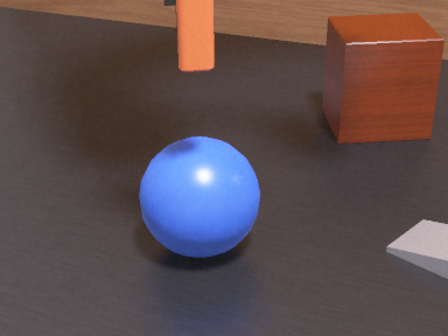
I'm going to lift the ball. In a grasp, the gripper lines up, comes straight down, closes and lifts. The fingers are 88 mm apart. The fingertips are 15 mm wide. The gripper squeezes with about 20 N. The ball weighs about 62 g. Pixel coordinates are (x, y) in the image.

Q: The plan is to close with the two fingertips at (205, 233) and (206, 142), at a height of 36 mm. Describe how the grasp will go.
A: It's held firmly, and lifts cleanly.
